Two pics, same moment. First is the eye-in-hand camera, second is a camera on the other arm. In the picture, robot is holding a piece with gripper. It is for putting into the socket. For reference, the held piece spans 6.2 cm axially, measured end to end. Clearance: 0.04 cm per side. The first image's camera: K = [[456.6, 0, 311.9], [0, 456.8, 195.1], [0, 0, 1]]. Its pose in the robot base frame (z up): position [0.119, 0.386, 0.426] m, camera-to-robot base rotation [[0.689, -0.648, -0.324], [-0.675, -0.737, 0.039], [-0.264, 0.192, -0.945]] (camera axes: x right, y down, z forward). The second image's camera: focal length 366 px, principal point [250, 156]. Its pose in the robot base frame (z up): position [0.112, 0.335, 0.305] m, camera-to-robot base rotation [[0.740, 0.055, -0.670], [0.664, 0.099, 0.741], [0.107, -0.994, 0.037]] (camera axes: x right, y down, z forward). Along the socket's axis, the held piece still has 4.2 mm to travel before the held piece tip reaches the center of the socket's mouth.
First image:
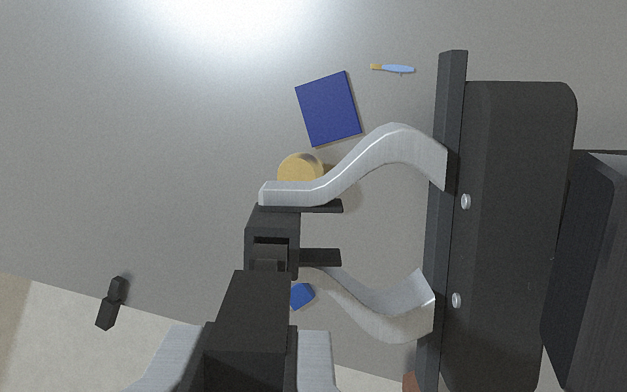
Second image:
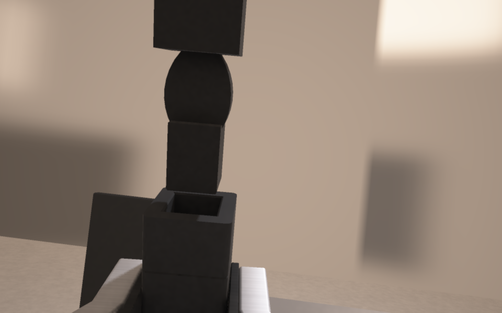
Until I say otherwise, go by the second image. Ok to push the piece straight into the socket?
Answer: Yes. It's lined up and straight, so push it straight in.
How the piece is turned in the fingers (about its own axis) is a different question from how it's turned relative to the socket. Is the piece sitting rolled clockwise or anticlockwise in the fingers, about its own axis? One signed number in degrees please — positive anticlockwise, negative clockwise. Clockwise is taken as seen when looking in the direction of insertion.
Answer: 0
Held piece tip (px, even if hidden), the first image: [270, 259]
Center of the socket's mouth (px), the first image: [271, 254]
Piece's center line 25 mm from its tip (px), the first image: [263, 295]
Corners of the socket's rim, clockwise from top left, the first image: [254, 237], [289, 238], [287, 270], [253, 269]
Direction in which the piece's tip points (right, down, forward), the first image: [-0.01, -0.23, 0.97]
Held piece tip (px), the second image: [195, 184]
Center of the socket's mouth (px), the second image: [194, 203]
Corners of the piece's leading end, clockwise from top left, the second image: [177, 176], [220, 179], [215, 194], [167, 190]
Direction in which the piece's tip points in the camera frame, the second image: [-0.08, 0.97, 0.24]
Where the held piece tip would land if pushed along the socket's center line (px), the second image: [194, 203]
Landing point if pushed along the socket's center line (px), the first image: [271, 254]
